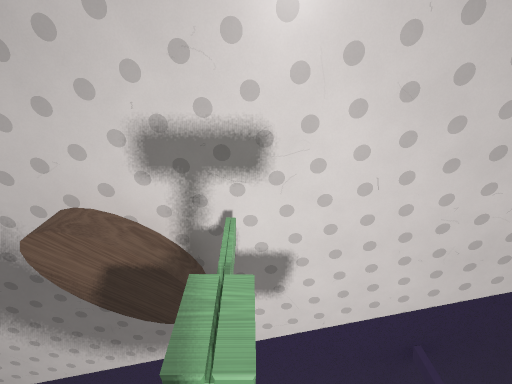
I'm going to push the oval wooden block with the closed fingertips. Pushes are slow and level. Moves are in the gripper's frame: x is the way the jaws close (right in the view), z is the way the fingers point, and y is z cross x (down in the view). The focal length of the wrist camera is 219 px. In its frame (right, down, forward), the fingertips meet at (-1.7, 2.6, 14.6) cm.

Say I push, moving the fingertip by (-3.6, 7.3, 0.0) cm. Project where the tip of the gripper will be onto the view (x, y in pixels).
(188, 299)

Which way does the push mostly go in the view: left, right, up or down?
down

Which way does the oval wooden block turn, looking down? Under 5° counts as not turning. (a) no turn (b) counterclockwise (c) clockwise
c

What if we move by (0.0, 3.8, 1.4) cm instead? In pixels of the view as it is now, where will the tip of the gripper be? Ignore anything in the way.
(233, 255)
